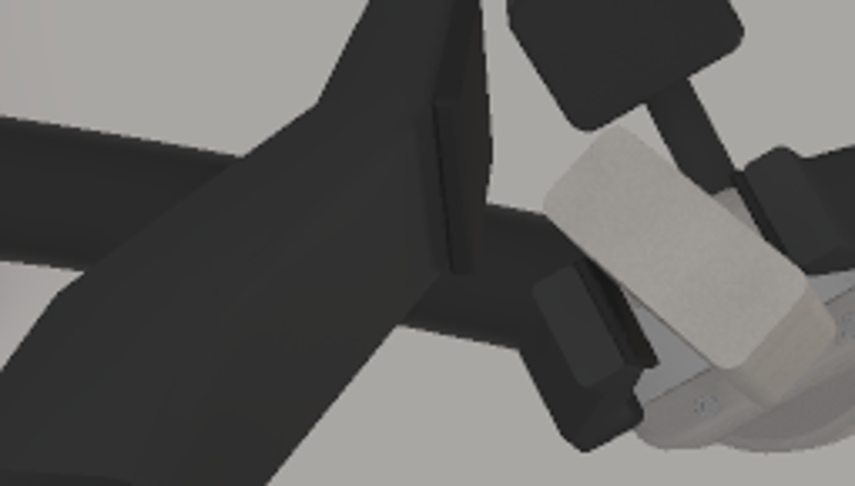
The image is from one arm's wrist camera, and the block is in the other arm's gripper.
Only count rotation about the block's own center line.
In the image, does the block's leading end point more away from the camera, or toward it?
Toward

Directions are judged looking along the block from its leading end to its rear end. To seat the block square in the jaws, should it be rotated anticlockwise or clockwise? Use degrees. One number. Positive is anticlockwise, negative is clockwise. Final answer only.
-20.8

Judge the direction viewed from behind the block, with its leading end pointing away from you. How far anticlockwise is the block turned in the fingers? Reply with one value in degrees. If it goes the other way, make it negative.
-20.8
